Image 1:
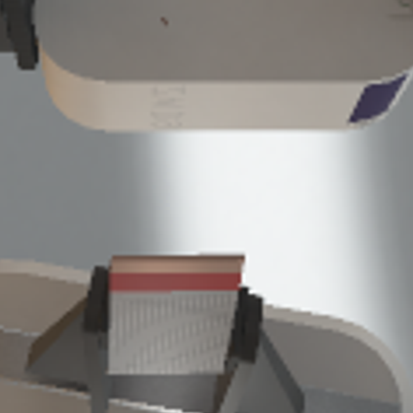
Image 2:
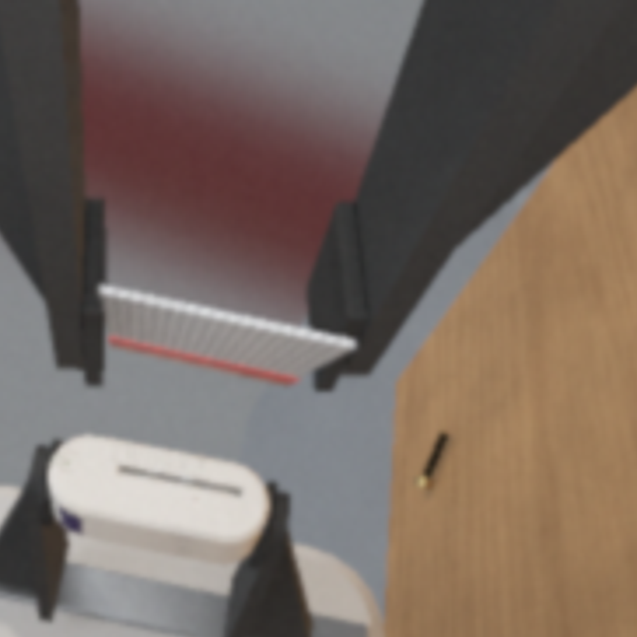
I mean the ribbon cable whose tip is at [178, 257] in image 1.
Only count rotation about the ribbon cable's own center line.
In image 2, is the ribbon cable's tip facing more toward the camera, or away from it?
away
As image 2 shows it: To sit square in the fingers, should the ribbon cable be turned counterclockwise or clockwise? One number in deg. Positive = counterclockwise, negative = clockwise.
12
